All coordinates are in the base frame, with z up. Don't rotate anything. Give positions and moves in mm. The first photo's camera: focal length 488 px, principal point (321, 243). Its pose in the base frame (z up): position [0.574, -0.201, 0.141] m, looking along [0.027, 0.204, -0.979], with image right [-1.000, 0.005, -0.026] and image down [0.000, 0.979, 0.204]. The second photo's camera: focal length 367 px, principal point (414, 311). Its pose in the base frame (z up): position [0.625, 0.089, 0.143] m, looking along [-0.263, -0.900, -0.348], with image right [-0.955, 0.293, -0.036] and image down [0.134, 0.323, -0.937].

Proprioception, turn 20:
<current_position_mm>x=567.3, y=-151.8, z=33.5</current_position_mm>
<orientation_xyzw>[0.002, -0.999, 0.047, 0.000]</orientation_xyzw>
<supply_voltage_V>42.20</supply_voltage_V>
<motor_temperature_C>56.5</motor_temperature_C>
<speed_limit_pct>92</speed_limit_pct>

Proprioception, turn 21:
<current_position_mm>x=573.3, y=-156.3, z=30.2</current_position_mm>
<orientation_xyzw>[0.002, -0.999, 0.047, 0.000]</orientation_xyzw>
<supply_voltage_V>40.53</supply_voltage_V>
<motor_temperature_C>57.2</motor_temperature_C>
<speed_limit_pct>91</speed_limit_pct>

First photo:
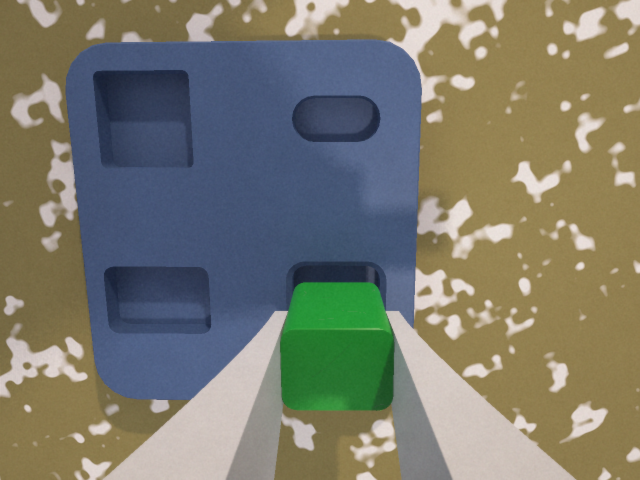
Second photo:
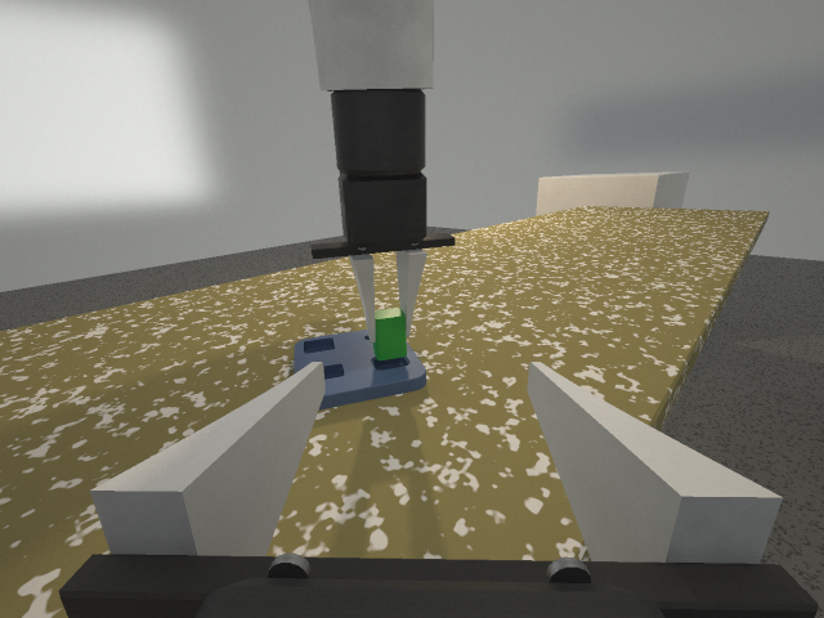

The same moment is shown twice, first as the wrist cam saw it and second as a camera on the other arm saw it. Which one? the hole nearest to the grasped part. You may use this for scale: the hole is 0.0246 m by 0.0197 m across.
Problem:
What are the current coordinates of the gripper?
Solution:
x=573.3, y=-156.3, z=30.2

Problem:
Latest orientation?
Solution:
[0.002, -0.999, 0.047, 0.000]
